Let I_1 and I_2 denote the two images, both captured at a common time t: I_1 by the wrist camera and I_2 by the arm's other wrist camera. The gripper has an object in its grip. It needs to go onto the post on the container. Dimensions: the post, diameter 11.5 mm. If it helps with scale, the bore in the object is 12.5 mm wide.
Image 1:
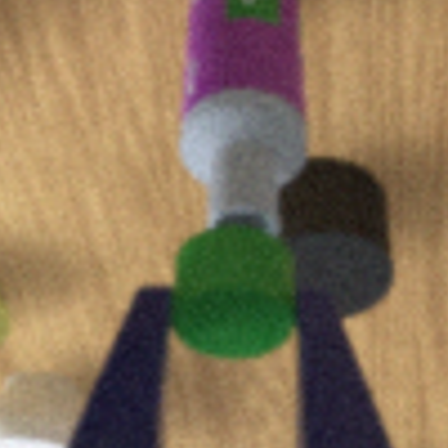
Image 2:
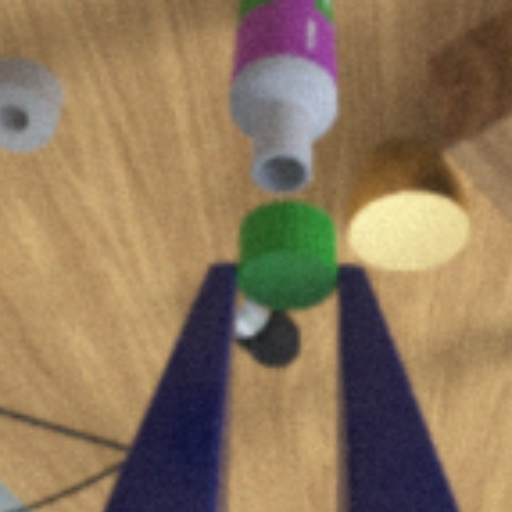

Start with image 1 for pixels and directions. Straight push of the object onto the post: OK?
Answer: No. Shift the object 1 mm right and 5 mm away from the camera. Then slide it straight on.
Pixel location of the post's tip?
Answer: [243, 231]
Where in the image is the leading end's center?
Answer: [234, 263]
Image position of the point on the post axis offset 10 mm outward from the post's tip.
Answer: [242, 280]
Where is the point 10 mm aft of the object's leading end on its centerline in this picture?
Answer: [233, 317]
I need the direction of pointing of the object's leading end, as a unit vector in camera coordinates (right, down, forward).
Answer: [0.02, -0.78, 0.62]
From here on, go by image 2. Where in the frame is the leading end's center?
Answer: [287, 232]
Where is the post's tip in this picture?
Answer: [281, 173]
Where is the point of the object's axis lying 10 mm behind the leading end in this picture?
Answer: [286, 276]
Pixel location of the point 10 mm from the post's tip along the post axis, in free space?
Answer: [280, 214]
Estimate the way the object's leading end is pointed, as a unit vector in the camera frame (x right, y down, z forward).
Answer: [0.02, -0.78, 0.62]
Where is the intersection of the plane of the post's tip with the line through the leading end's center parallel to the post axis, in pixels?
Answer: [288, 190]
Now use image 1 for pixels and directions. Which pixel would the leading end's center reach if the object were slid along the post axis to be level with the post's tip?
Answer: [235, 211]
